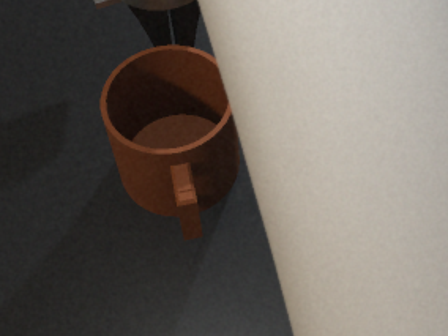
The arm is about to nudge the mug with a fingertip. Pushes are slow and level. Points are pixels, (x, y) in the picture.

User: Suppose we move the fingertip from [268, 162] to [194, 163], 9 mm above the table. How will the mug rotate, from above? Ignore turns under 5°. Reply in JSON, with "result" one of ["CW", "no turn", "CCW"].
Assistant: {"result": "no turn"}
